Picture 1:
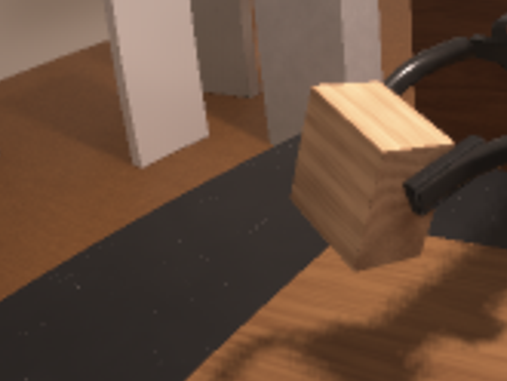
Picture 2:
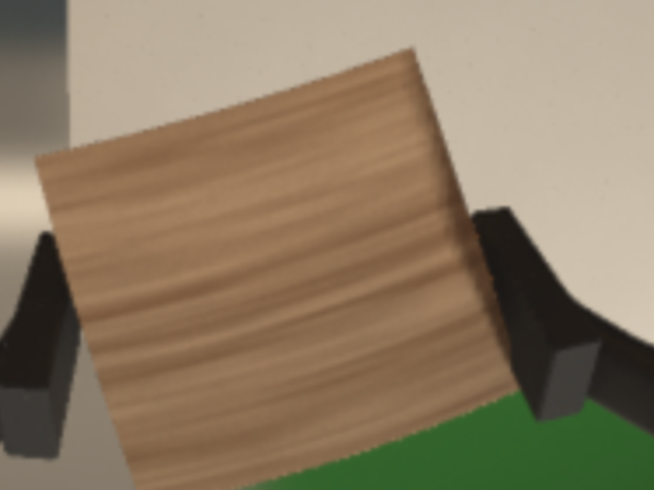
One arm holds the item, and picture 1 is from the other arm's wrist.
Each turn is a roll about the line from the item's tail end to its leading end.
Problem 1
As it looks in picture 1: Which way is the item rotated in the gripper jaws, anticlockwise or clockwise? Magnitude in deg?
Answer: 15° clockwise
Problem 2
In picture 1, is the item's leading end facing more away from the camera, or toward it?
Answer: Toward
